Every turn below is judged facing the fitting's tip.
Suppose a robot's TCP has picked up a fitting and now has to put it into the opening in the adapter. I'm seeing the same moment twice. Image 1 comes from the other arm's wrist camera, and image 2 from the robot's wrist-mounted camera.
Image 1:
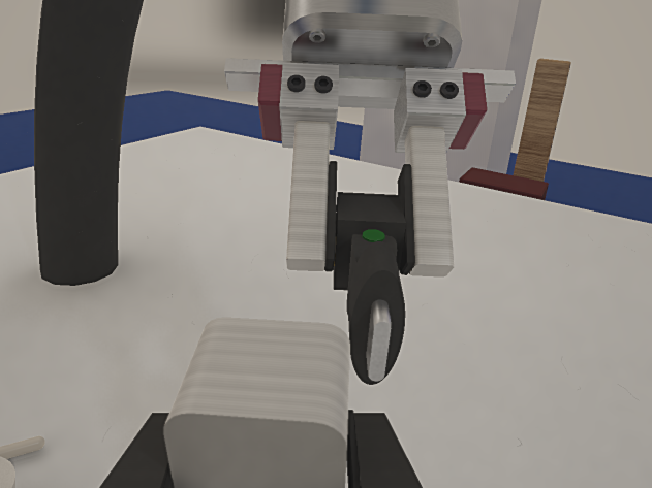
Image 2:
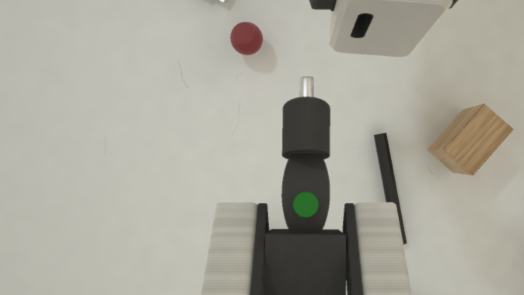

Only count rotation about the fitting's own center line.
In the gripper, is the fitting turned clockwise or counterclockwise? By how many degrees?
0°

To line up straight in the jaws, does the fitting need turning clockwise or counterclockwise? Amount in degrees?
0°
